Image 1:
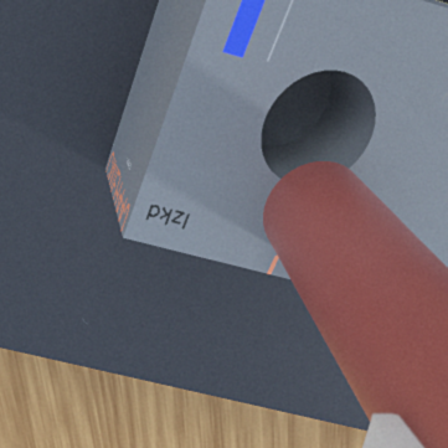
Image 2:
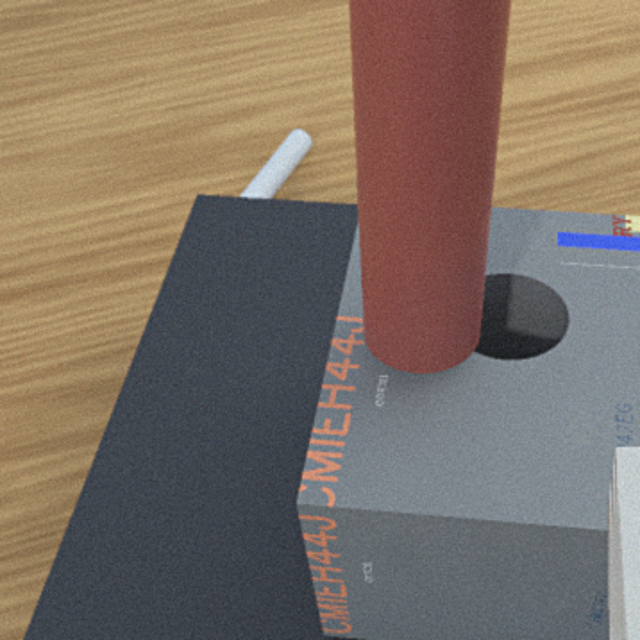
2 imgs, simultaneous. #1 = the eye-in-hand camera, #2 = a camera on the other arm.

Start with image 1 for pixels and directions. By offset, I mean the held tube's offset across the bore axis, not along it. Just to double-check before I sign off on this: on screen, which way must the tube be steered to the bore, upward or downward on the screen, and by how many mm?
Upward, 16 mm

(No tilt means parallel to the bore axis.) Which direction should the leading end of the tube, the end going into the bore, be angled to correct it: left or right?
left
